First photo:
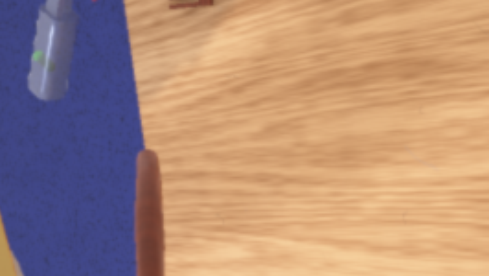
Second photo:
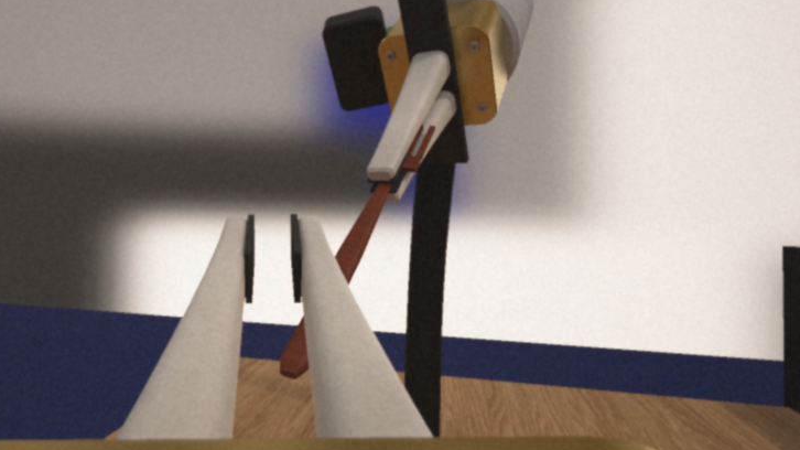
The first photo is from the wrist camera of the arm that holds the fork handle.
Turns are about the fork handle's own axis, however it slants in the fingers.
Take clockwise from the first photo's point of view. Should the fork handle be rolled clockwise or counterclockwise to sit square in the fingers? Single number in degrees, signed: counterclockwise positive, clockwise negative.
-9

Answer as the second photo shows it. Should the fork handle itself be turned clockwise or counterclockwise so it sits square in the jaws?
counterclockwise

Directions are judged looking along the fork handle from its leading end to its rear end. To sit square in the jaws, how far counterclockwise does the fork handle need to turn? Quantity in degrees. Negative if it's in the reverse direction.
9
